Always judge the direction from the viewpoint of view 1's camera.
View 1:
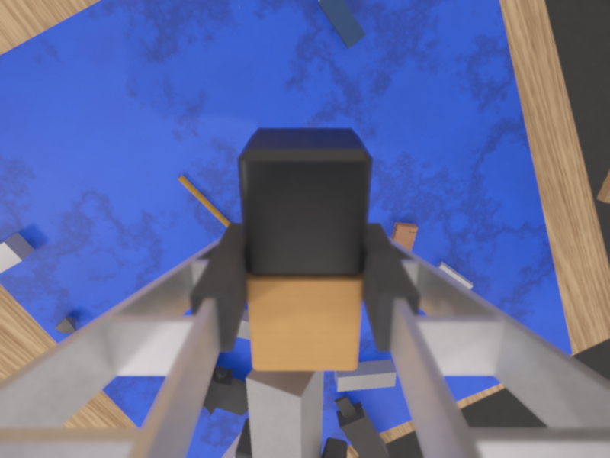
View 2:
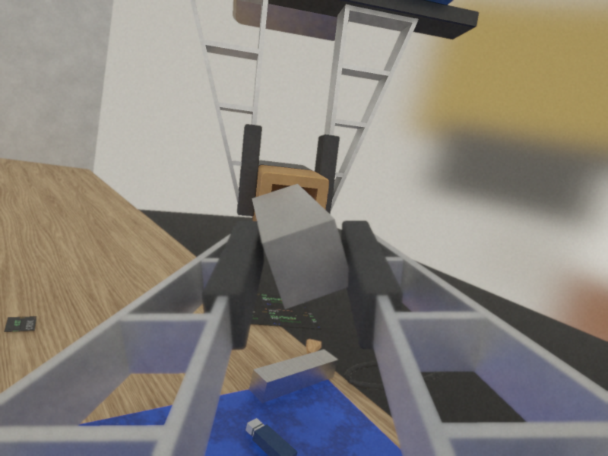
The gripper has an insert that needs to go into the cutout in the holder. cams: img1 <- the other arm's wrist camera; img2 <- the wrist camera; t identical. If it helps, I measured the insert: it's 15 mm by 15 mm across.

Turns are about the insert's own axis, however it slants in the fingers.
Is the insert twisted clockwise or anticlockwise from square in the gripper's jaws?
clockwise
